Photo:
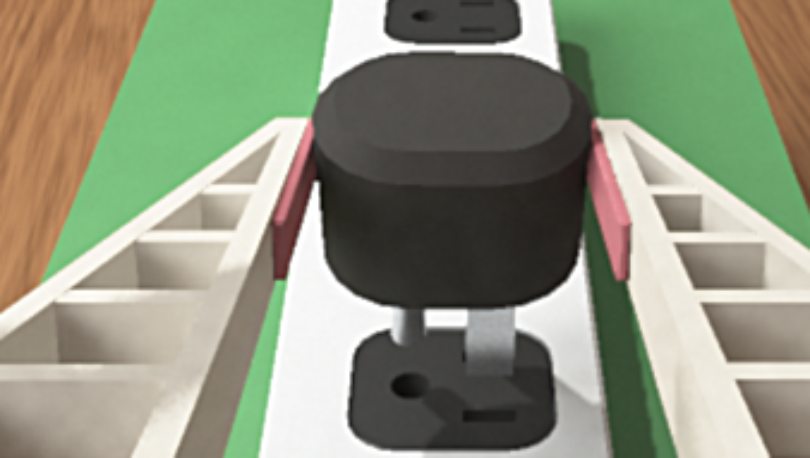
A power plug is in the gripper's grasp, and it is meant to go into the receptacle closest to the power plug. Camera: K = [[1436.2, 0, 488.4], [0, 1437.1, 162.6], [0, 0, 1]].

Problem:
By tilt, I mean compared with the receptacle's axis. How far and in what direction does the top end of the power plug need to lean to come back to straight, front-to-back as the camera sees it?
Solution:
12° away from the camera
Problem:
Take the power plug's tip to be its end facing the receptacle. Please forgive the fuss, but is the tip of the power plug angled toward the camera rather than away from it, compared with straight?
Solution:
No
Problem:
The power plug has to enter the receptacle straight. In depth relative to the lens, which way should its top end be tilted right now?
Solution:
Away from the lens
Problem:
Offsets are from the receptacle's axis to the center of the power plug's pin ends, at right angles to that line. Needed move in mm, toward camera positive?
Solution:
1.3 mm
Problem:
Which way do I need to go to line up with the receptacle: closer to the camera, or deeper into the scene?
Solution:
Closer to the camera.
